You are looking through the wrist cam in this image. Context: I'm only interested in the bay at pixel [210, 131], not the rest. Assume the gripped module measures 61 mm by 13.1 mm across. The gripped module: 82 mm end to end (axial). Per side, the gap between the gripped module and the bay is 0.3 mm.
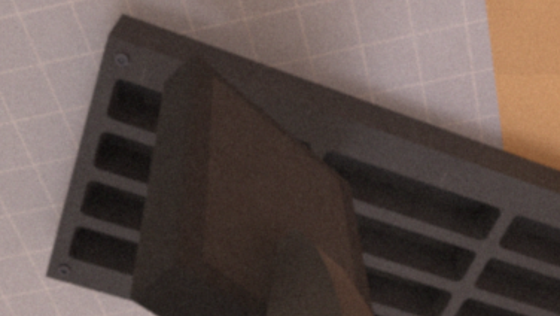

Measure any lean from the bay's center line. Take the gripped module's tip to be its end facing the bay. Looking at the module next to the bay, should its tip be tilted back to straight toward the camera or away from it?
Its tip should be tilted back away from the camera.
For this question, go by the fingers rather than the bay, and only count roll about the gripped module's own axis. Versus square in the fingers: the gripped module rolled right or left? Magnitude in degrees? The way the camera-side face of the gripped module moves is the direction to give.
left, 1.2 degrees
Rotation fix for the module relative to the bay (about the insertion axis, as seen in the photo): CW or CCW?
CCW
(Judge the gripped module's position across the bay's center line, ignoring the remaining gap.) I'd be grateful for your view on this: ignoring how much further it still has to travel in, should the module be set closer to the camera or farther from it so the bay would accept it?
farther
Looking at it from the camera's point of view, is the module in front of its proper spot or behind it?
front
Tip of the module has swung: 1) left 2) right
1
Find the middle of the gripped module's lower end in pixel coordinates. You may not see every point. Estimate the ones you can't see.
(262, 136)
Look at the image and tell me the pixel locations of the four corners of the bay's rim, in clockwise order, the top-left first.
(115, 76), (313, 144), (298, 180), (104, 117)
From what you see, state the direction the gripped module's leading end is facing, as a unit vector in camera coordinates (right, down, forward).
[-0.10, -0.60, 0.80]
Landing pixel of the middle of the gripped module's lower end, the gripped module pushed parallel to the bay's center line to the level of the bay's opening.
(266, 107)
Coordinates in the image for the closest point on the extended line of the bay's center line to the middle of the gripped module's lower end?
(202, 161)
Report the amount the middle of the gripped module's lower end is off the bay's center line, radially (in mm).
18.7 mm
